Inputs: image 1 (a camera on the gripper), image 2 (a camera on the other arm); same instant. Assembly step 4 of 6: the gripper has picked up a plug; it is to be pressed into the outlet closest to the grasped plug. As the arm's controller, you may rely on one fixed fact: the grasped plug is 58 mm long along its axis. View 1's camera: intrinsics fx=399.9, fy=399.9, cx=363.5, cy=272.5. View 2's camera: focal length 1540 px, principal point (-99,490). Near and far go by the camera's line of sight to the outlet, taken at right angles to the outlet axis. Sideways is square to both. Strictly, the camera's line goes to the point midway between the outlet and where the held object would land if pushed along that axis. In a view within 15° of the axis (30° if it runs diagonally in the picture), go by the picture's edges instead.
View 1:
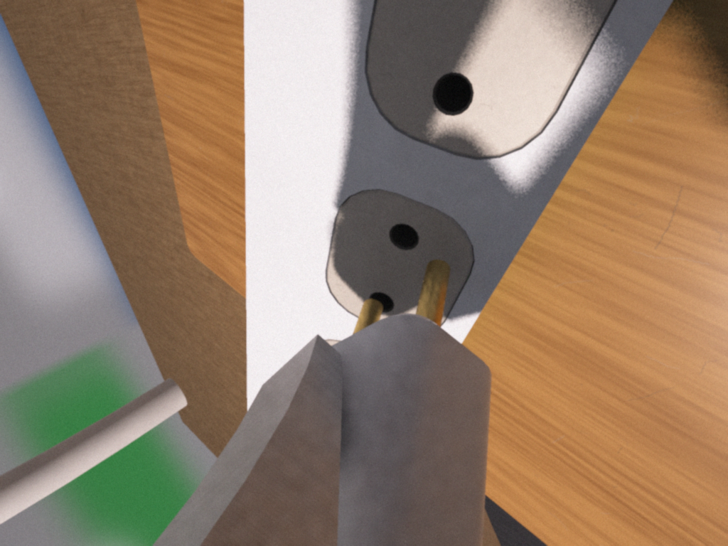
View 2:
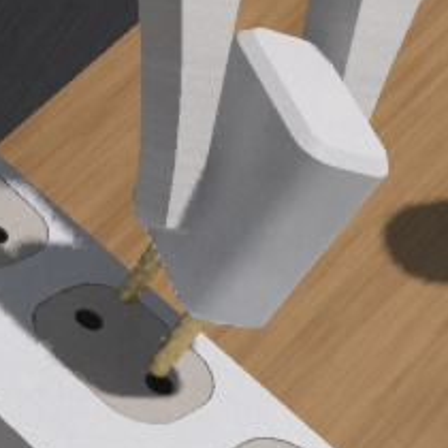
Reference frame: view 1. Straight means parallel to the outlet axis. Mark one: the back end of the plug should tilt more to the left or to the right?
left
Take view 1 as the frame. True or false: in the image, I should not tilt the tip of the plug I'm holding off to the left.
True
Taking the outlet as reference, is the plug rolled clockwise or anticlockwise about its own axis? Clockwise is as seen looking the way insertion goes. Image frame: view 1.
Clockwise
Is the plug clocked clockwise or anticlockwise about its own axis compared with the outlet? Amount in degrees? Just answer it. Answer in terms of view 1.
Clockwise, 29.4°
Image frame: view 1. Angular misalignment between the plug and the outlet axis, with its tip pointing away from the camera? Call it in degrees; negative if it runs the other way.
-4.0
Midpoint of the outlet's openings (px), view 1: (391,272)
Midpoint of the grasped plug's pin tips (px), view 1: (403,286)
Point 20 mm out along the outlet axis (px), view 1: (354,341)
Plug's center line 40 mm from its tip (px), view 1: (344,502)
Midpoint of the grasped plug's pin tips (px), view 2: (140,333)
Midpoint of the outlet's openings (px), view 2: (123,351)
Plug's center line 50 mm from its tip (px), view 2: (291,128)
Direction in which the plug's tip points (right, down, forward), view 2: [-0.41, 0.62, 0.67]
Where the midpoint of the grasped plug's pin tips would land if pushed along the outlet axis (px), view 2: (134,344)
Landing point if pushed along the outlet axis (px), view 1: (407,278)
